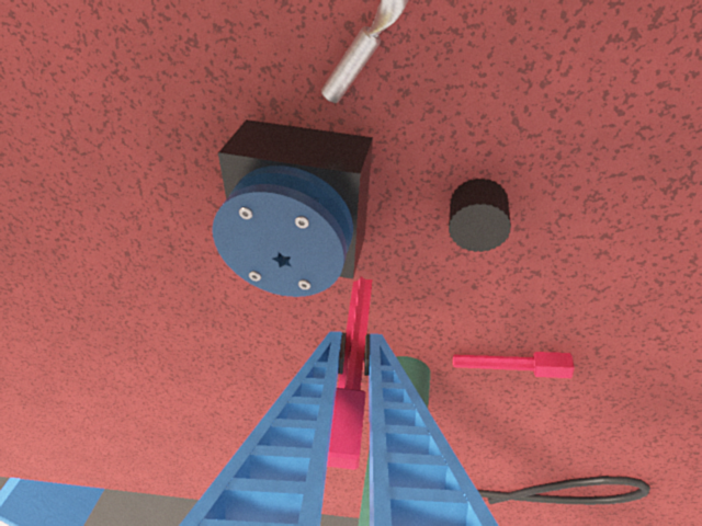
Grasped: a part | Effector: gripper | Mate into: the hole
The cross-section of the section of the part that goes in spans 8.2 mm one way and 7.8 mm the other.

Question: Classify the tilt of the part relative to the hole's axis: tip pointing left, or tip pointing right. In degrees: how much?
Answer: left, 6°
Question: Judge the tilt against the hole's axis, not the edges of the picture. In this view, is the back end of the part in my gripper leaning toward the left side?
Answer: No
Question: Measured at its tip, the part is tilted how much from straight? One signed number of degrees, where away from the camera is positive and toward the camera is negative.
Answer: -4°
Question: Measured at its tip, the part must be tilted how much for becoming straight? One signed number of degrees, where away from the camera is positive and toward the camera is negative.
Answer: +4°
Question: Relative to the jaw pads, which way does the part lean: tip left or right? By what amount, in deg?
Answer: right, 3°
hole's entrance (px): x=282, y=260
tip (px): x=363, y=282
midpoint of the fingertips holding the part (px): x=355, y=340
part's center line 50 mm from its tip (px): x=349, y=395
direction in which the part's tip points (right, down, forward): [0.10, -0.74, 0.67]
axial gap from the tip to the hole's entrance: 6.6 mm
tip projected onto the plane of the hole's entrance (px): x=366, y=271
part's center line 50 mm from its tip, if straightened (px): x=337, y=387
